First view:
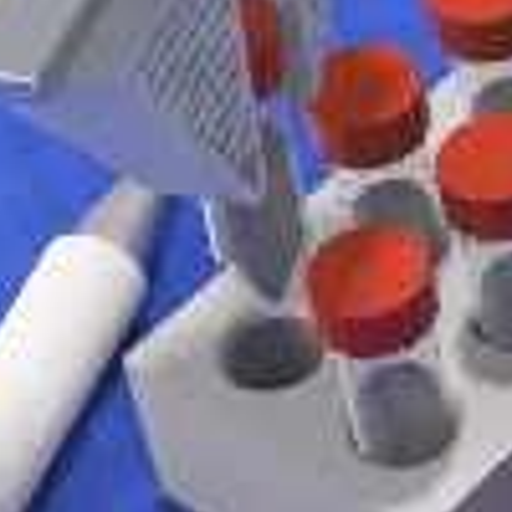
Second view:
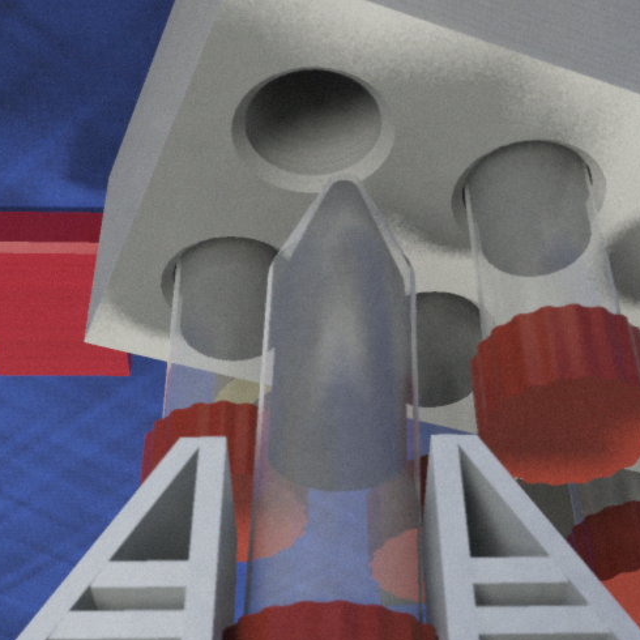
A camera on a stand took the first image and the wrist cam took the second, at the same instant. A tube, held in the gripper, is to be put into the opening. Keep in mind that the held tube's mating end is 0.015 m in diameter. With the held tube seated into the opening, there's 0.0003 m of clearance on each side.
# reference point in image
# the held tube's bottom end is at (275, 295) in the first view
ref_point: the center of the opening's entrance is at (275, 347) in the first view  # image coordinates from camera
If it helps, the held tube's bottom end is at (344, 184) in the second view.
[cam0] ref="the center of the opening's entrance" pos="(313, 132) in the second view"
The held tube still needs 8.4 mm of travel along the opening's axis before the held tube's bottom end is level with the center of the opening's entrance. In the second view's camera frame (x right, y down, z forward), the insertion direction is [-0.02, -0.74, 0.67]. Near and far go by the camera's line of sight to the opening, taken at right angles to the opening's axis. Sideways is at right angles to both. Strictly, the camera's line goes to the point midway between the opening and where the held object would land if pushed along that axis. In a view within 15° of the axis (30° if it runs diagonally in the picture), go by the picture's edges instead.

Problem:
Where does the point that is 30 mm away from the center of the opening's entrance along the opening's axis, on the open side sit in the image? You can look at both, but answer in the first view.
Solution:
(239, 215)
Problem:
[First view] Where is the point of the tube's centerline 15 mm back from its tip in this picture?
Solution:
(261, 233)
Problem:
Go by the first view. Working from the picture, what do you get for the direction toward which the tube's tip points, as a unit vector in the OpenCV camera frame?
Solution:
[-0.01, 0.71, 0.71]
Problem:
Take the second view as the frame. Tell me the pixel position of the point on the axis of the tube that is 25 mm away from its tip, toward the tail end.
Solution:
(339, 373)
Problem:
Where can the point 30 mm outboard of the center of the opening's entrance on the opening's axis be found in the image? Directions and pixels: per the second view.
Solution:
(315, 335)
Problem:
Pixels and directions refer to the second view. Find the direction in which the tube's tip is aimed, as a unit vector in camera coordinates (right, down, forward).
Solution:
[0.02, -0.78, 0.63]
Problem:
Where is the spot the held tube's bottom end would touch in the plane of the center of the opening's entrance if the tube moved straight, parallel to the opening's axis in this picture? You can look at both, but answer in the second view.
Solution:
(342, 134)
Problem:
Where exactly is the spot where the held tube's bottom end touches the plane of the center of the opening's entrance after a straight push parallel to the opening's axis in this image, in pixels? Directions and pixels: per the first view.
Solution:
(284, 331)
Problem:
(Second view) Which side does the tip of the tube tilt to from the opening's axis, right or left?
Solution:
Right
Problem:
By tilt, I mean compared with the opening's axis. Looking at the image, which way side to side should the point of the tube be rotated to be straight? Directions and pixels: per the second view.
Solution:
Left
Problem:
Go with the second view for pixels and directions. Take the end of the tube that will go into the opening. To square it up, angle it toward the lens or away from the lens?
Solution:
Away from the lens
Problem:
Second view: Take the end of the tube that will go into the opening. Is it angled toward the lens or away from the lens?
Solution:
Toward the lens
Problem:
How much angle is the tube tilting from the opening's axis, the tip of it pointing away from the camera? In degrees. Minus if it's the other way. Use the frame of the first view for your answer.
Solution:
+4
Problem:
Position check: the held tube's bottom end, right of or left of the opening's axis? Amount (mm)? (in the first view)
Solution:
2.0 mm right
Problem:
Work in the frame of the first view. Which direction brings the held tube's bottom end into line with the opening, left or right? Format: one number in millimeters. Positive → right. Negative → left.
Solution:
-2.0
